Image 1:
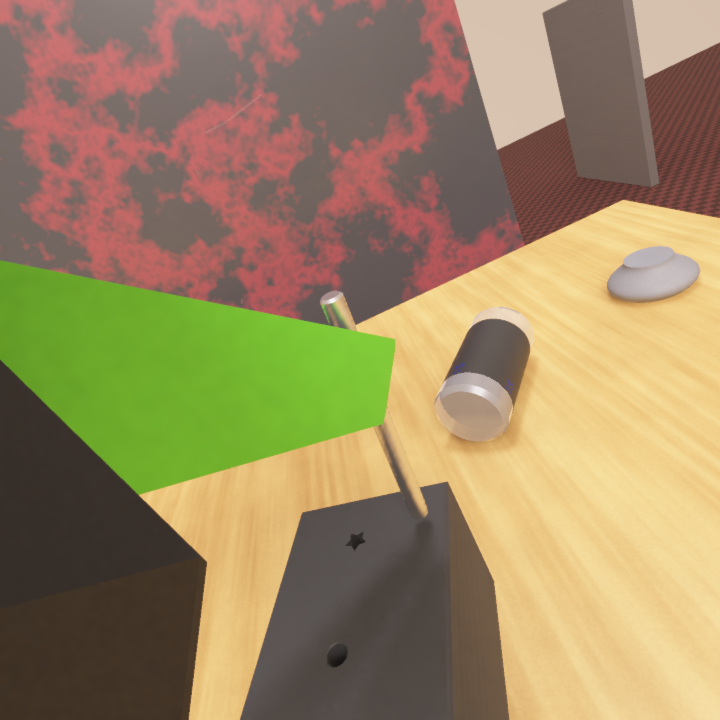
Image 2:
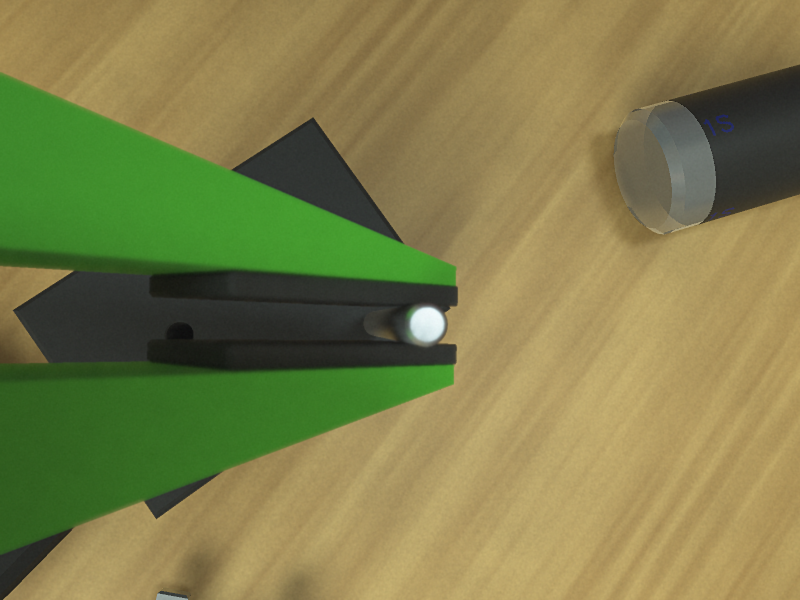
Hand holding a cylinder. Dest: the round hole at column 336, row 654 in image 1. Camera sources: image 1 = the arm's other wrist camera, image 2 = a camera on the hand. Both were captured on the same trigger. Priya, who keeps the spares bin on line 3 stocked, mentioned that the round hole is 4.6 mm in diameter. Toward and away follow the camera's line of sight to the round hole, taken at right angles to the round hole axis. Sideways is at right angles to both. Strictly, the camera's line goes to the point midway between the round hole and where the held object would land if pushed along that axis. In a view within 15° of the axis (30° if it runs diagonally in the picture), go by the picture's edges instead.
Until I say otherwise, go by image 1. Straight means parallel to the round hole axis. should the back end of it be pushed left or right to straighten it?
left
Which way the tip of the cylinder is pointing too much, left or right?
It points too much to the left.
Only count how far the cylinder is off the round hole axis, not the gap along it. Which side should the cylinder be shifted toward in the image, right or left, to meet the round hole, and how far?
Left, 30.8 mm
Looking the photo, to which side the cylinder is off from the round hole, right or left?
Right
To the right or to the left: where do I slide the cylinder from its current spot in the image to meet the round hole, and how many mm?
To the left, 30.8 mm
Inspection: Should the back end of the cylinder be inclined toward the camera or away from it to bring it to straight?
The back end should be inclined 5° away from the camera.
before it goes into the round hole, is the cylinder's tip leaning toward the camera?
no
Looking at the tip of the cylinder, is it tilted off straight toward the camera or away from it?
Away
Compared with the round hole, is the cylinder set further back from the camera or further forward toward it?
Further back
